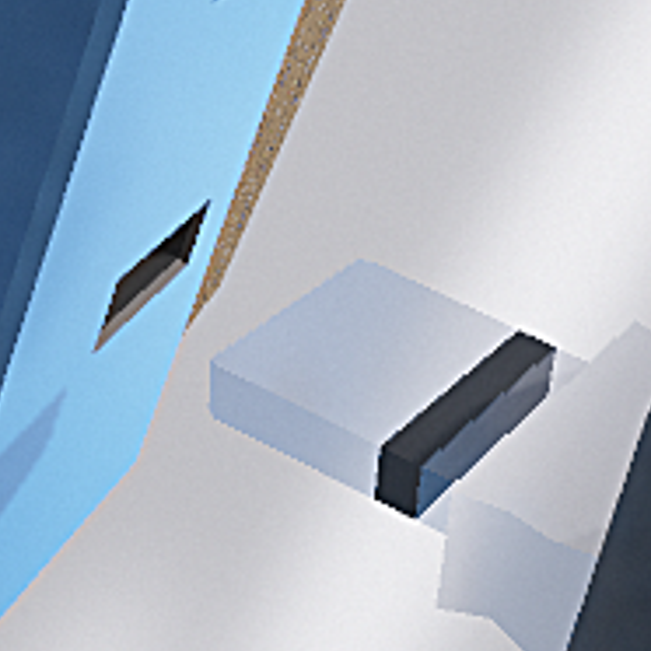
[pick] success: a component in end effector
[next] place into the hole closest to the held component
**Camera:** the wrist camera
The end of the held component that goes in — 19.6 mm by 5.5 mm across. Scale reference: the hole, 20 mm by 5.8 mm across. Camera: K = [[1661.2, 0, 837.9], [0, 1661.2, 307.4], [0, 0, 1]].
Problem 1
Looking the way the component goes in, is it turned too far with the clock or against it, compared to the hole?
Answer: Against it

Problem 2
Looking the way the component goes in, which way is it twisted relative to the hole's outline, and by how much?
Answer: Counterclockwise, 15°

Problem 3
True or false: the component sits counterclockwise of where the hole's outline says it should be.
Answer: True.

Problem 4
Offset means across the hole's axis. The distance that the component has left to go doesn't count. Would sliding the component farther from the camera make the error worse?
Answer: No

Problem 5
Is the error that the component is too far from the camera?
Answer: No

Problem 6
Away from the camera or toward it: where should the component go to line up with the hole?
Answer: Away from it

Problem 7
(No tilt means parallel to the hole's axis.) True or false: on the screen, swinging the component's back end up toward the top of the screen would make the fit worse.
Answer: False

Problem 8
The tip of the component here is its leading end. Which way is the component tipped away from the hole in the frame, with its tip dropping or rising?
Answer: rising

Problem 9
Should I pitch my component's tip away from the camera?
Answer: No.

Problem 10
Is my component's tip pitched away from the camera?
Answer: Yes.

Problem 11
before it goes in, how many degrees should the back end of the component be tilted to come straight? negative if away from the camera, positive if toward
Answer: -21°
